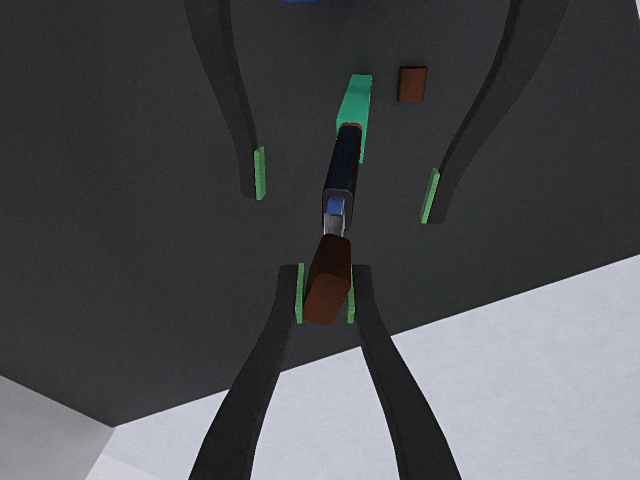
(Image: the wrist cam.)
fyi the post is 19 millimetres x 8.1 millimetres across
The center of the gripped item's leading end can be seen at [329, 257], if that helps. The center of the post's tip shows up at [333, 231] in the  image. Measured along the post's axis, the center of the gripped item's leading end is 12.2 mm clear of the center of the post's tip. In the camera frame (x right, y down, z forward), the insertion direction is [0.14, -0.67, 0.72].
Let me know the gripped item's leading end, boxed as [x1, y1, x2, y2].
[307, 230, 353, 282]
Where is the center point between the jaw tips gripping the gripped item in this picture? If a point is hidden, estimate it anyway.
[324, 268]
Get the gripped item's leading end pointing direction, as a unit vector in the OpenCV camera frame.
[0.07, -0.53, 0.84]
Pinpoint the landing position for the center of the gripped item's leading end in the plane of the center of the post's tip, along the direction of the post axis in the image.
[333, 238]
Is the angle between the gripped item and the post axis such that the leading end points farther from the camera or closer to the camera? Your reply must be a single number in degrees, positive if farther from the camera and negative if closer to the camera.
11
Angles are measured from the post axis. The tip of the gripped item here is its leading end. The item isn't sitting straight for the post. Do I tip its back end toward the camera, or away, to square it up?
Away
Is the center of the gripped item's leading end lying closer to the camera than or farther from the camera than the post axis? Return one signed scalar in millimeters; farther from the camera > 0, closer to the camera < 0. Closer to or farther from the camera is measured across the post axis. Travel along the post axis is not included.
4.4
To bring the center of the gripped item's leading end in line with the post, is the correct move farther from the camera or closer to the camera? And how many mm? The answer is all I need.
Closer, 4.4 mm
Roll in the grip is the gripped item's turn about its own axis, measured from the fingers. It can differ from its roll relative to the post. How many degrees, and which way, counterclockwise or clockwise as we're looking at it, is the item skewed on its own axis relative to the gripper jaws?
19 degrees clockwise
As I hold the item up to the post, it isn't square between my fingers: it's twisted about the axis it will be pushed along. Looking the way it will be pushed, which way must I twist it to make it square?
Counterclockwise
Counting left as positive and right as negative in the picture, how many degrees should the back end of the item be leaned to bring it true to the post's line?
3°
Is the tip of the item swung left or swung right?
It's swung left.
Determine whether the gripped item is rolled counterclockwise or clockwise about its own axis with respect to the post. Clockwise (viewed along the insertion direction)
Clockwise
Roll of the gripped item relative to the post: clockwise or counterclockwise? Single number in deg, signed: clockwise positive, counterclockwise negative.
18
